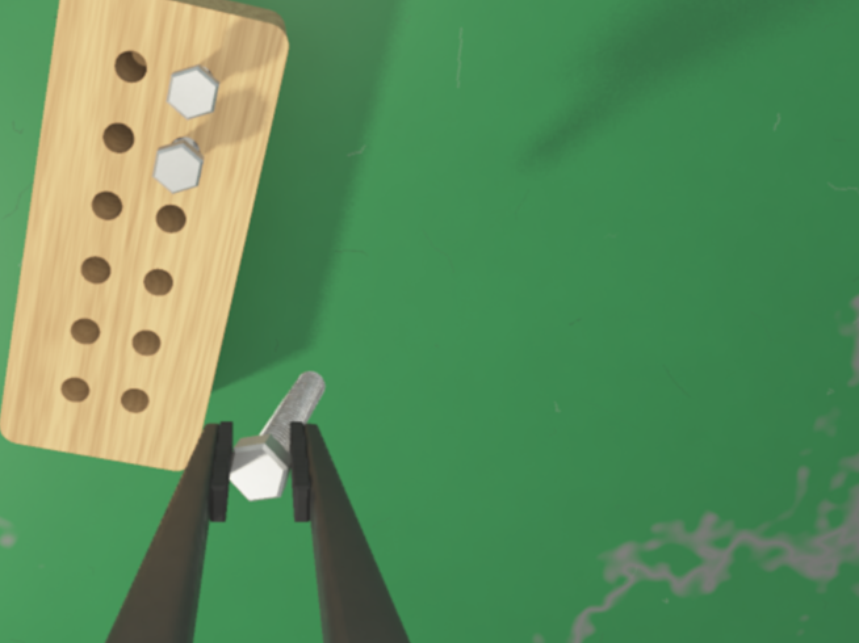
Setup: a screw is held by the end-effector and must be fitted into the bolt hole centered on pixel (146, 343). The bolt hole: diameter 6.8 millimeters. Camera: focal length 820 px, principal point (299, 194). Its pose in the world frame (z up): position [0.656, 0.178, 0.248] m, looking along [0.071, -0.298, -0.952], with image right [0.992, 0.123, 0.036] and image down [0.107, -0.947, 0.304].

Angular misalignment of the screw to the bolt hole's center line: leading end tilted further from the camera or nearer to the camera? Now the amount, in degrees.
5 degrees further
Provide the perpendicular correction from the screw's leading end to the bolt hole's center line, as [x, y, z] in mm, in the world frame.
[-36.2, -7.6, 0.0]
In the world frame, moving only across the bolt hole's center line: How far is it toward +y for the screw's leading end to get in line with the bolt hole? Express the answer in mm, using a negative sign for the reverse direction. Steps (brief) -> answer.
Move to the right ≈ -36.2 mm, along [1.00, 0.00, 0.00]
Move further from the camera ≈ 7.5 mm, along [0.00, -1.00, 0.00]
y: -36.2 × 0.0 + 7.5 × -1.0 = -7.5 mm
So: -7.5
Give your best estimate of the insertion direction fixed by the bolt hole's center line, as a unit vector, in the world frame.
[0.00, 0.00, -1.00]
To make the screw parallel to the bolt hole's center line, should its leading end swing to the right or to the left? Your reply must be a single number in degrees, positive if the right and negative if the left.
-18
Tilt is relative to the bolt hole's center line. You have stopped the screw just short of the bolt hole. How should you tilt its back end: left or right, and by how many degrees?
Right, 18°
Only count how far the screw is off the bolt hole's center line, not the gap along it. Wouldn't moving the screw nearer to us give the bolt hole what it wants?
No
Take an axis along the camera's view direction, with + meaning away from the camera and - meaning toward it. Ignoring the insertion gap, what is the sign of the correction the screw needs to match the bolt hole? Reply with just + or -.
+
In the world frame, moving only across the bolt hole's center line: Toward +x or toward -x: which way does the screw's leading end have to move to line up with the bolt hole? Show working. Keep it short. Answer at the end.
Move to the right ≈ -36.2 mm, along [1.00, 0.00, 0.00]
Move further from the camera ≈ 7.5 mm, along [0.00, -1.00, 0.00]
x: -36.2 × 1.0 + 7.5 × 0.0 = -36.2 mm
So: -x
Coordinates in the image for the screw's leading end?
(311, 384)
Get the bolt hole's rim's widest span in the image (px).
30
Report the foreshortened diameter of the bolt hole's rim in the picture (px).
26
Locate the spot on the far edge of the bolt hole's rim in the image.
(145, 355)
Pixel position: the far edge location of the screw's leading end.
(309, 397)
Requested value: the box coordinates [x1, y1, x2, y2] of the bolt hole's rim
[131, 329, 161, 356]
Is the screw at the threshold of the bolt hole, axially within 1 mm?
No
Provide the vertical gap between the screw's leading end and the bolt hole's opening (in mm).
24.7
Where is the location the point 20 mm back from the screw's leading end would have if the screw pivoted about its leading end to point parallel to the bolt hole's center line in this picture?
(316, 443)
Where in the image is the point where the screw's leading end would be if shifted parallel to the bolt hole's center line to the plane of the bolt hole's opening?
(306, 328)
